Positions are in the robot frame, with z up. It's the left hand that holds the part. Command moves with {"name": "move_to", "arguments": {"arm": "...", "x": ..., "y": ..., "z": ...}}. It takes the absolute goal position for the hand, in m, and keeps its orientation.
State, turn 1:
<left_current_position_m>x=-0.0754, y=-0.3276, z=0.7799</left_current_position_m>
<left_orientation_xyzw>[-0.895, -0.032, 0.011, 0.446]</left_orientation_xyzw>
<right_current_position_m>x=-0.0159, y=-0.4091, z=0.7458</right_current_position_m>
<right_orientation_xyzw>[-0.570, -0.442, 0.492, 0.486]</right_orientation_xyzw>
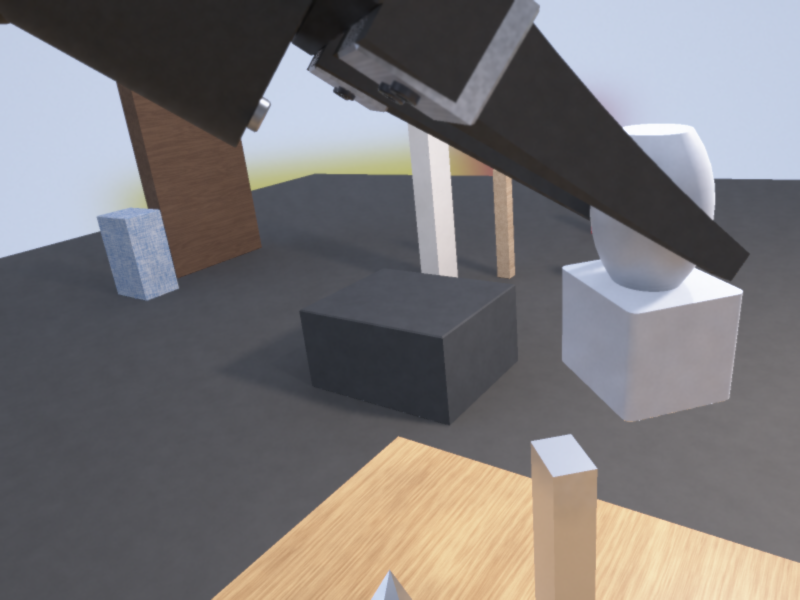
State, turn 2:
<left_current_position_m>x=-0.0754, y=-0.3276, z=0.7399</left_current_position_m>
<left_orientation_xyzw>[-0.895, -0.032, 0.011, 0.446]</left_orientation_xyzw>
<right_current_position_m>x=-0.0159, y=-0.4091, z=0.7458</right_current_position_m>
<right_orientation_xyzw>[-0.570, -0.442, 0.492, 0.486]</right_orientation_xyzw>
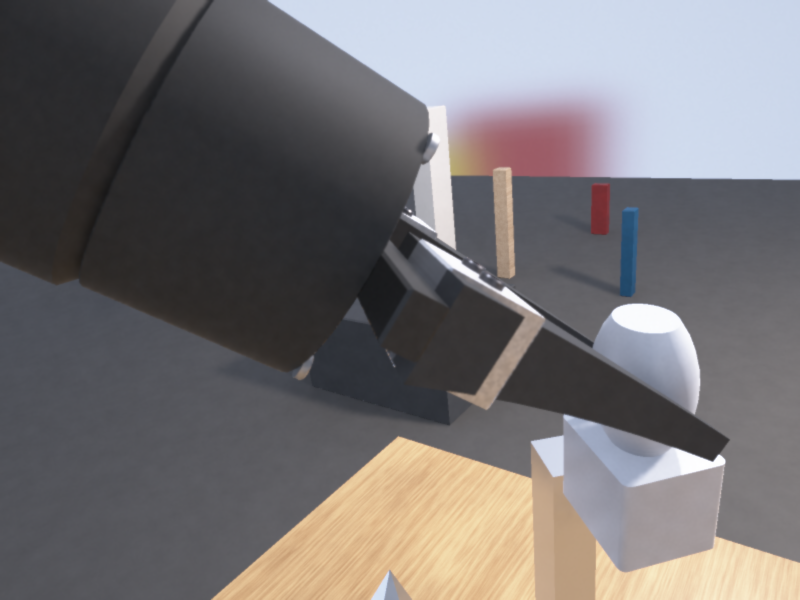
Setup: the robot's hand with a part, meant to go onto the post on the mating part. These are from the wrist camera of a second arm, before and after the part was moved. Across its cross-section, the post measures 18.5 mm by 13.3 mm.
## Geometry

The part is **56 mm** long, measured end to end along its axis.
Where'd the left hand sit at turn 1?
x=-0.0754, y=-0.3276, z=0.7799
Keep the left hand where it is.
{"name": "move_to", "arguments": {"arm": "left", "x": -0.0754, "y": -0.3276, "z": 0.7399}}
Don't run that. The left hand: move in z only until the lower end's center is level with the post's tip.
{"name": "move_to", "arguments": {"arm": "left", "x": -0.0754, "y": -0.3276, "z": 0.7392}}
